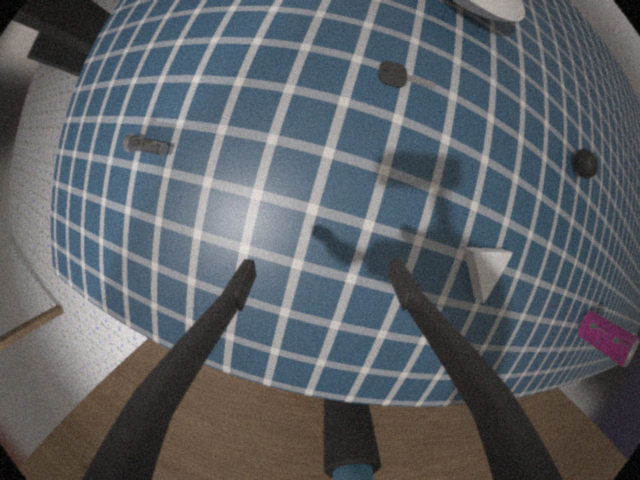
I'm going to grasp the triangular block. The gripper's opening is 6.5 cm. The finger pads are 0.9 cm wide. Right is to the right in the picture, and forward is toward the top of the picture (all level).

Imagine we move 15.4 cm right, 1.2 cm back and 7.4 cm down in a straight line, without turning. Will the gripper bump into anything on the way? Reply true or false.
true
